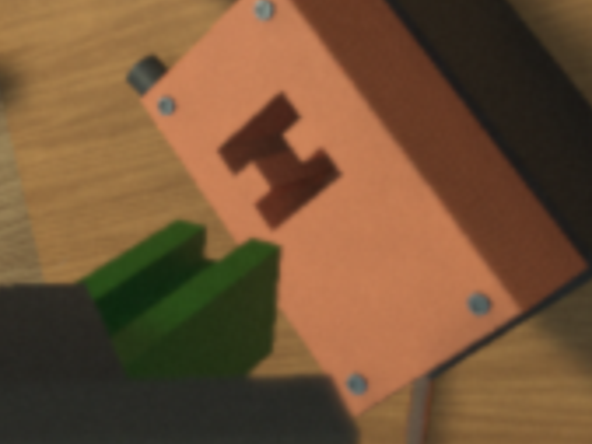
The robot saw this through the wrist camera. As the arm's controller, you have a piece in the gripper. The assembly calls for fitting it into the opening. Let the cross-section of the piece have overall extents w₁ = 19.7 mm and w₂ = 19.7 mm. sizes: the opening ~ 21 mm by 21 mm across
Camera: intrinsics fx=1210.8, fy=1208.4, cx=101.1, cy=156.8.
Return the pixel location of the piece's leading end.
(227,283)

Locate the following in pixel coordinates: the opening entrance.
(277,162)

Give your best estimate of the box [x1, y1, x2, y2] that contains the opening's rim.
[218, 96, 339, 226]

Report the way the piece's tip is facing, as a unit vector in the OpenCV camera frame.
[0.53, -0.26, 0.81]

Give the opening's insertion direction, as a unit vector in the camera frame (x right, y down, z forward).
[0.63, -0.16, 0.76]

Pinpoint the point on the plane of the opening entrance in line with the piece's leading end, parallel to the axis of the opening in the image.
(339,234)

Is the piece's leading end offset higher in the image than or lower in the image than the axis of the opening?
Lower

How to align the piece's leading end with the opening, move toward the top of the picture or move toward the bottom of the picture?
Up

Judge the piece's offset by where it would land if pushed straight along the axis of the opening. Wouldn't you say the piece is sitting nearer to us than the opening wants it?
Yes

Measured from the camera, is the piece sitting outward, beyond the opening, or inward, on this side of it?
Inward

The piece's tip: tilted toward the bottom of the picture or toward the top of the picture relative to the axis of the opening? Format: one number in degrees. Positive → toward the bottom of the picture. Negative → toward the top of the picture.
-7

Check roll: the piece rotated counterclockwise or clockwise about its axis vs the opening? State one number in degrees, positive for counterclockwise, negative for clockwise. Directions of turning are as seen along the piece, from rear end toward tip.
42

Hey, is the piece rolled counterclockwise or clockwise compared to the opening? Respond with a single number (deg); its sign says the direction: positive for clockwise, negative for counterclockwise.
-42
